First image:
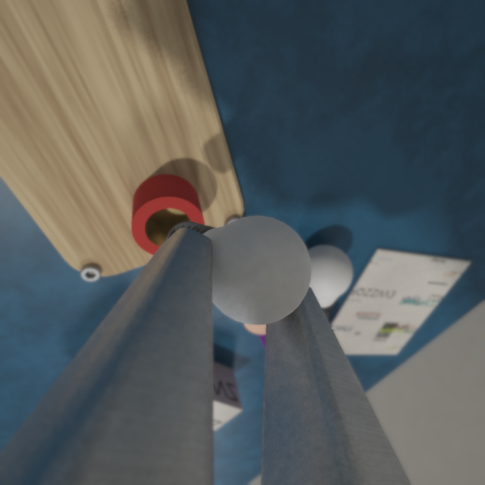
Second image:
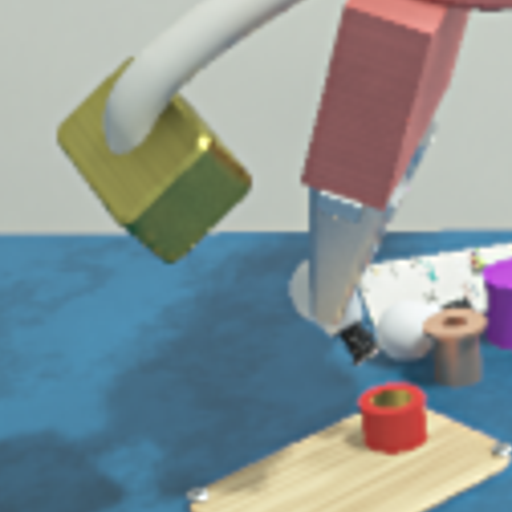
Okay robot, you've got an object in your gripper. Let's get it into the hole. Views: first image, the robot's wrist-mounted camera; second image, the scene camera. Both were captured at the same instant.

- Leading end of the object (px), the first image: (185, 244)
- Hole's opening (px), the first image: (169, 228)
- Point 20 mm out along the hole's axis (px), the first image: (173, 274)
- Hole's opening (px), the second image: (391, 399)
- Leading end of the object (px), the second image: (368, 357)
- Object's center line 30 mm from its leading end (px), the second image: (315, 276)
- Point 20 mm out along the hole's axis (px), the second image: (385, 342)
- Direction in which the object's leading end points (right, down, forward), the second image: [0.54, 0.83, 0.15]
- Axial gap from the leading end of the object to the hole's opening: 15 mm
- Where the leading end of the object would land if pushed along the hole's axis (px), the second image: (373, 398)
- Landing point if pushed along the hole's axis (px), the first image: (180, 213)
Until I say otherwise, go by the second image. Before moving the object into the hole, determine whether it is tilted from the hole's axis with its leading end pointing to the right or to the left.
Right
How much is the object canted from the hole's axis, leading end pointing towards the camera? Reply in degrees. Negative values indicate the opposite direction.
23
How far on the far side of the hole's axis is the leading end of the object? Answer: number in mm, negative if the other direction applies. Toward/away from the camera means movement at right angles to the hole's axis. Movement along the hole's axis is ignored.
2
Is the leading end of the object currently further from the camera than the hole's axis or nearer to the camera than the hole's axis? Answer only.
Further
